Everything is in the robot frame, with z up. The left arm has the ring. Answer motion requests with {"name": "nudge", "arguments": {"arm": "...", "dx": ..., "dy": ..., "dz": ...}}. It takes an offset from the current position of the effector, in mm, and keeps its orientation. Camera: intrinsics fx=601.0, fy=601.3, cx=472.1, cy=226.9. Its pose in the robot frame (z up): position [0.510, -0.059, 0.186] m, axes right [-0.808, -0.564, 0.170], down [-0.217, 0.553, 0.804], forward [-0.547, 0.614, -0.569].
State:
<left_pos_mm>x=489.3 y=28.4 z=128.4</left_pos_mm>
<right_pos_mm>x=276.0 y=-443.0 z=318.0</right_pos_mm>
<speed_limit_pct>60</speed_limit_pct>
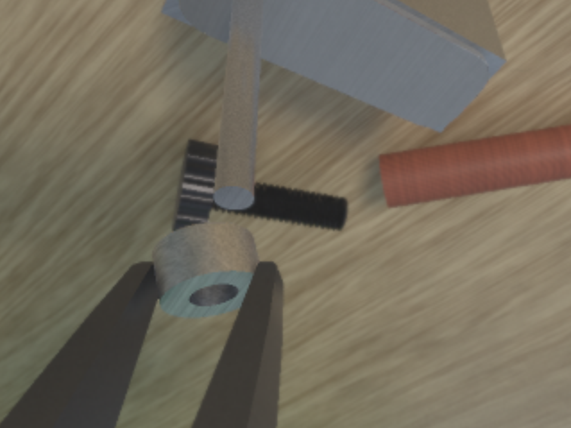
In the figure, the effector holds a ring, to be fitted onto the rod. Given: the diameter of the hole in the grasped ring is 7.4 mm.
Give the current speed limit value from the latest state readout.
60%

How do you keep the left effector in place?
{"name": "nudge", "arguments": {"arm": "left", "dx": 0.0, "dy": 0.0, "dz": 0.0}}
